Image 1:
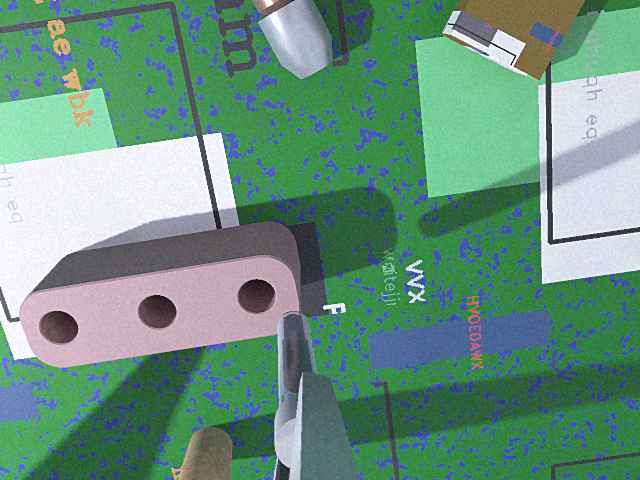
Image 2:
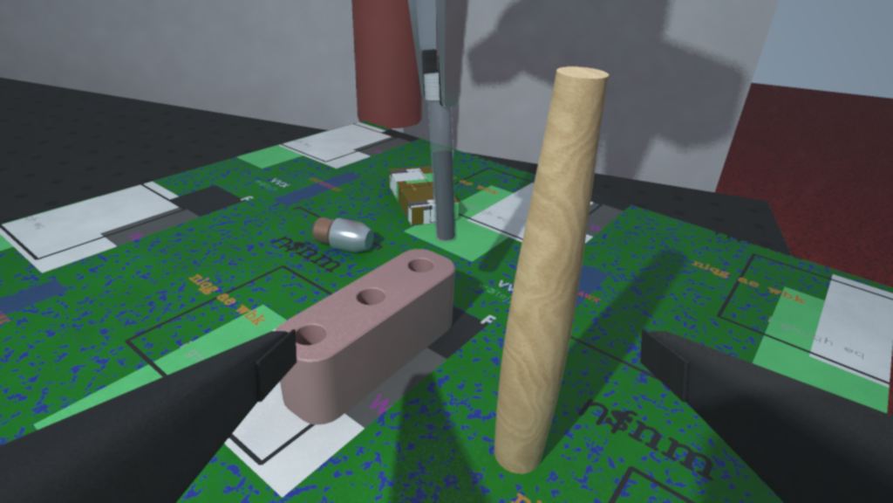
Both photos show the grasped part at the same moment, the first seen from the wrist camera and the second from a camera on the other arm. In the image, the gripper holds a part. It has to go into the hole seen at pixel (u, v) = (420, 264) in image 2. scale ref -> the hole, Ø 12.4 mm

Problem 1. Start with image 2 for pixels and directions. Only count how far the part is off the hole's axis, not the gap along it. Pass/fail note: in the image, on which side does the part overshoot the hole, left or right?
Right
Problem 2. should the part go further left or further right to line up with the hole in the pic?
further left
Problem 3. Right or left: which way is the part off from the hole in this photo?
It's off to the right.
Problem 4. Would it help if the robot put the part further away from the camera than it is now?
No
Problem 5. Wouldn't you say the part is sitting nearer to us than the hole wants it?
No
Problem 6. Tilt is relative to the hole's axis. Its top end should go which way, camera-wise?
Toward the camera.
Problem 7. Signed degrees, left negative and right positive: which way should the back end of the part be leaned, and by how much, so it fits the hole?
+5°
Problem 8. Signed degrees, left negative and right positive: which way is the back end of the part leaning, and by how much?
-5°
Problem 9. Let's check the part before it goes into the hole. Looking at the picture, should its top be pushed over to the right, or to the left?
Right
